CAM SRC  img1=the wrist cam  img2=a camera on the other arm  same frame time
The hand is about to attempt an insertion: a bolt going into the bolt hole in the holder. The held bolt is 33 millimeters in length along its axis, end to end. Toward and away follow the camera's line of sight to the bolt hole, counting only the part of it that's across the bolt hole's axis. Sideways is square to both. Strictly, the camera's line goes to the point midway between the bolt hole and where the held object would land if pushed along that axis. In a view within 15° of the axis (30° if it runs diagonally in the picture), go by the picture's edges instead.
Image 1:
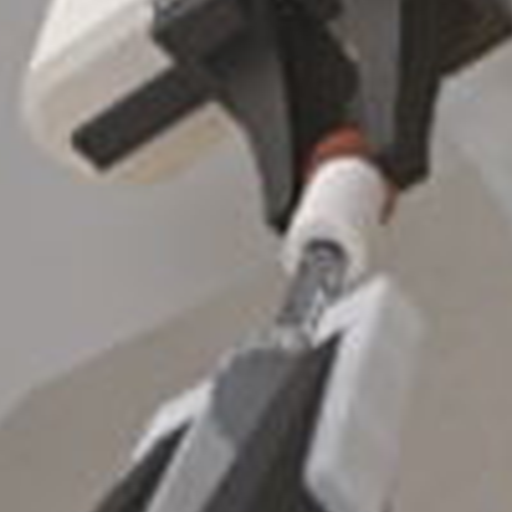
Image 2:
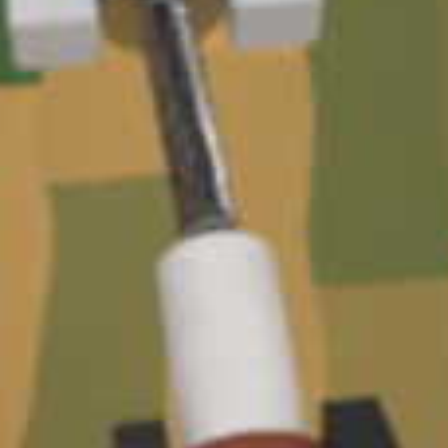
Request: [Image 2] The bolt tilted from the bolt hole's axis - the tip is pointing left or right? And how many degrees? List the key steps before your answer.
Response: Tip at (210, 237)
20 mm back along its center line: (176, 75)
If it were straight, that would be at (184, 73)
The difference has a component of 7.4 px left
At about 9.6 px/mm, that's 7.4 / 9.6 = 0.8 mm
Its back end leans asin(0.8 / 20) = 2° that way, so its tip points right
=> 2 deg right
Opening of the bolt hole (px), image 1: (324, 258)
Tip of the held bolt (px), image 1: (320, 267)
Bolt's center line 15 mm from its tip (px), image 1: (302, 323)
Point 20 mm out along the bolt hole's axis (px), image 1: (294, 336)
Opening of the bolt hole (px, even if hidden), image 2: (214, 261)
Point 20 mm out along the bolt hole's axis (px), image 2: (187, 94)
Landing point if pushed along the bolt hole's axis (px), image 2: (214, 260)
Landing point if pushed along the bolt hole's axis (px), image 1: (323, 257)
